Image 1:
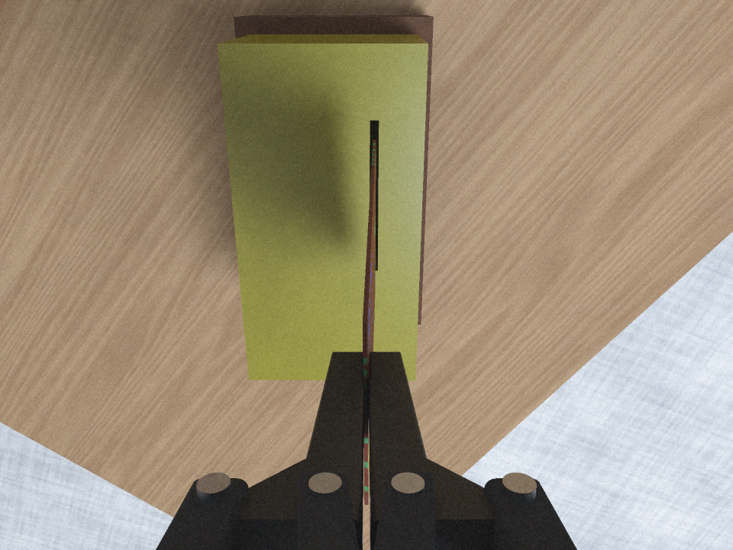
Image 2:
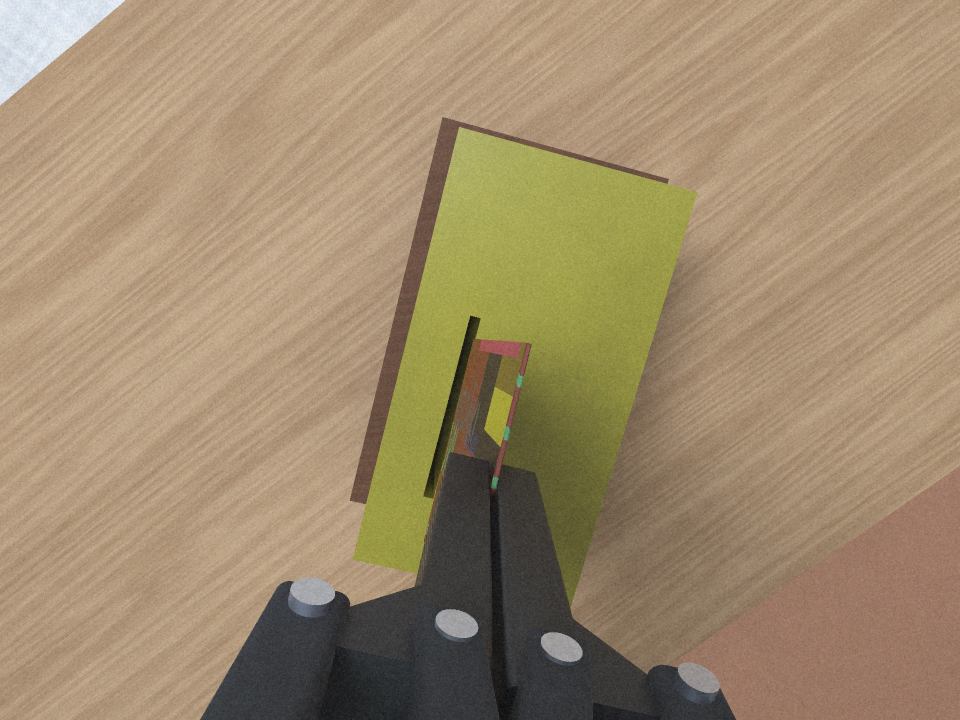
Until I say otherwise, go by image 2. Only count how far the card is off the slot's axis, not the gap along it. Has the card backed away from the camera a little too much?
Yes

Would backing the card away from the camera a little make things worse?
Yes

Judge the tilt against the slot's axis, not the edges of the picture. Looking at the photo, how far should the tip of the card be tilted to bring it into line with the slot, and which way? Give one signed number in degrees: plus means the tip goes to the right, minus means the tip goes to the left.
4°

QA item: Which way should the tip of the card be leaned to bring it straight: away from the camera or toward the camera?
The tip should be leaned 10° toward the camera.
